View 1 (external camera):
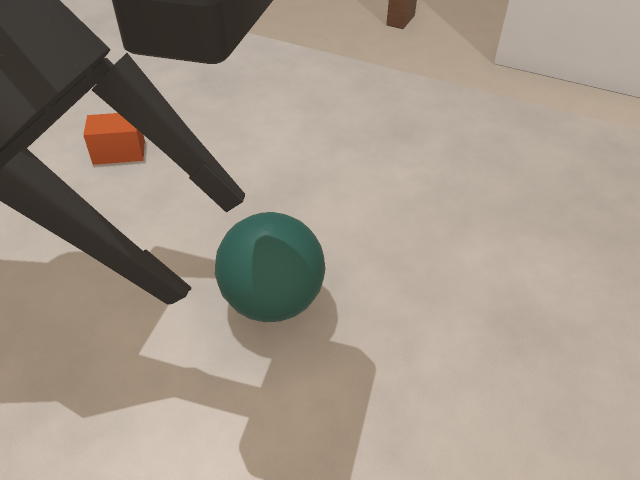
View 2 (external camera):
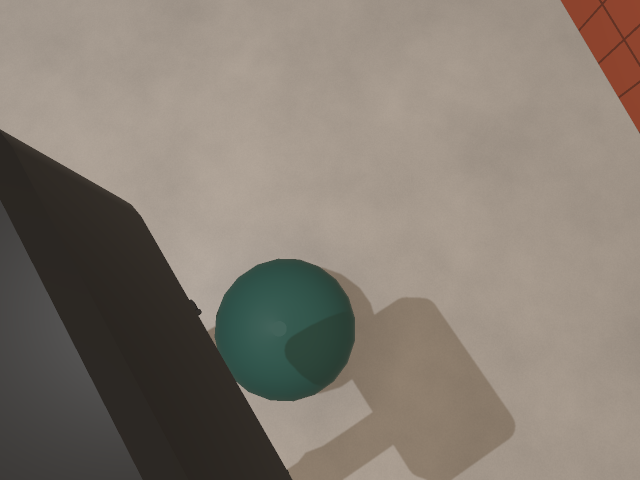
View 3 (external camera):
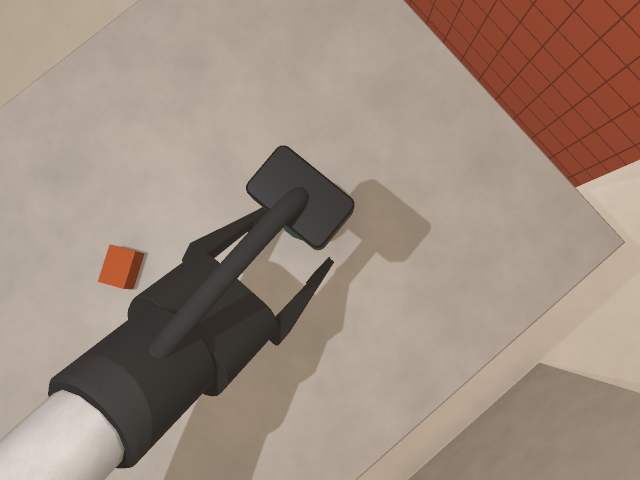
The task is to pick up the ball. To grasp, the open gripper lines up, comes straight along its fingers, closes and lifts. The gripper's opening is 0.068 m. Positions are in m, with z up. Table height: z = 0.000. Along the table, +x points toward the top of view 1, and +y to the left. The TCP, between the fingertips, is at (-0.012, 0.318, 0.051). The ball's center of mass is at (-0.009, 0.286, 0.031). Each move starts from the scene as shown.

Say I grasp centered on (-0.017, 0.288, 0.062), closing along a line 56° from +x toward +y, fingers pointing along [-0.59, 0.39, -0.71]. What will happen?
It slips out of the fingers as they lift.

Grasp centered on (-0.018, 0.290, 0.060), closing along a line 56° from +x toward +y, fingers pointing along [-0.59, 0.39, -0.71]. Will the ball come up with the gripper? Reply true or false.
false

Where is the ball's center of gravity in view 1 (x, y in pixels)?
(270, 267)

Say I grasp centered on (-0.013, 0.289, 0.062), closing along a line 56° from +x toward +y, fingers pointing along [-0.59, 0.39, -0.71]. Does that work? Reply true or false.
false

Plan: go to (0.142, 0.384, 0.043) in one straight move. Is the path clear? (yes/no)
yes

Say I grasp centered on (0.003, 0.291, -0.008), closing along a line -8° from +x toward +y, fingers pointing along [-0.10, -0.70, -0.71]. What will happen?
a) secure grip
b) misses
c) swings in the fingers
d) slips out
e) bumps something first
e

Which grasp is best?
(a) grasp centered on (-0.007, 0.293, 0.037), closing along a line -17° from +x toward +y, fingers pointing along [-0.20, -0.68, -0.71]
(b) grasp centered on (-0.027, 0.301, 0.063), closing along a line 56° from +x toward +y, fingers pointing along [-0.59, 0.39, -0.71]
(a)

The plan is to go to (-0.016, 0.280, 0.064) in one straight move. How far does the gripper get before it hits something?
All the way

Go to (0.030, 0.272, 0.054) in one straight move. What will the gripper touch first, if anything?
The ball

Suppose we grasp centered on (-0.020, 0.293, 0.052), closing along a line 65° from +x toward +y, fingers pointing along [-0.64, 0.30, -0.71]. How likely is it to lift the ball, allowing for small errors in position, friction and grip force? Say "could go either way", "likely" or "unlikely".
could go either way
